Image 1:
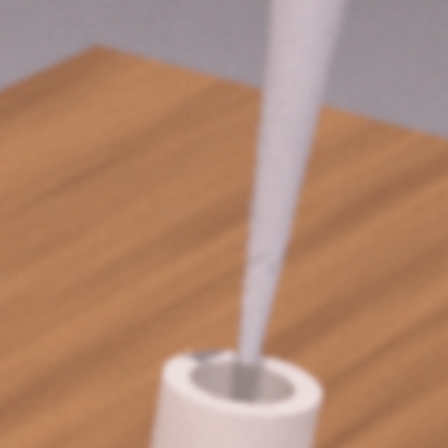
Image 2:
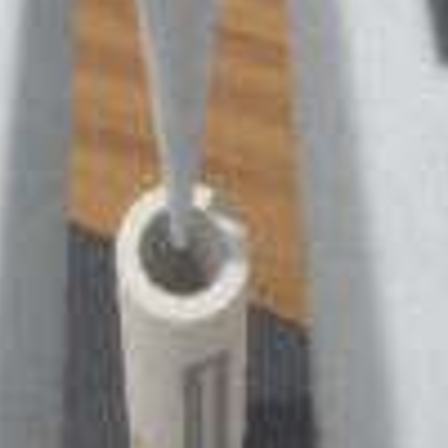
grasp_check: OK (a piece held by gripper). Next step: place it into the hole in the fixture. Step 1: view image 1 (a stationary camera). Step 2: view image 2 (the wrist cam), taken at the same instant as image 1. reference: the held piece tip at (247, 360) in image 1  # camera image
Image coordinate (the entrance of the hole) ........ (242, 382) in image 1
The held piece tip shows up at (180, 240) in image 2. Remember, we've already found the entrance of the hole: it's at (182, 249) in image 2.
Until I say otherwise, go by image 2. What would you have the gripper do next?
It's lined up and straight, so guide it straight in.
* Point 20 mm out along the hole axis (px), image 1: (284, 138)
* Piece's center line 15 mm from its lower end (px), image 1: (278, 177)
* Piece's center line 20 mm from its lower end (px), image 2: (179, 115)
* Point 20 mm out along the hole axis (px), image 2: (180, 128)
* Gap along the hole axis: 2.0 mm
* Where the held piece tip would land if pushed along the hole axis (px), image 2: (181, 251)
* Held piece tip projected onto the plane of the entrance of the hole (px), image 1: (243, 383)
